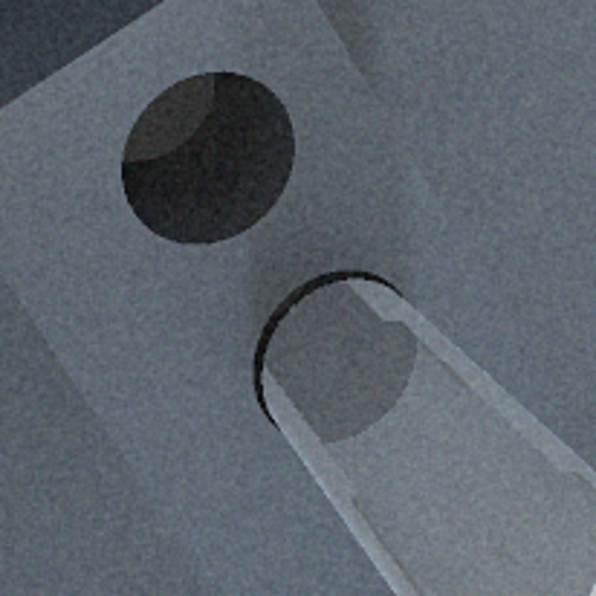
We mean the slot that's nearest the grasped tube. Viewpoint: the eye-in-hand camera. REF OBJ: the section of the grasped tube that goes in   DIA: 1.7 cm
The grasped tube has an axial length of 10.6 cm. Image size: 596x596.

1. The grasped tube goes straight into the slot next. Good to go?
Yes. It's lined up and straight, so slide it straight in.
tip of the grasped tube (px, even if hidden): [341, 360]
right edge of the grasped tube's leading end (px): [411, 349]
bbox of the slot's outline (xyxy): [253, 270, 416, 443]
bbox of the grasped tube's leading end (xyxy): [269, 285, 410, 435]
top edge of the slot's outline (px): [339, 270]
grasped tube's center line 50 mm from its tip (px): [486, 524]
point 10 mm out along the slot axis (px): [360, 382]
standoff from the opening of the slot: 0.12 cm
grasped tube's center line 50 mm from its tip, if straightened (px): [487, 528]
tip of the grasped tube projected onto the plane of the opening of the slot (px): [338, 357]
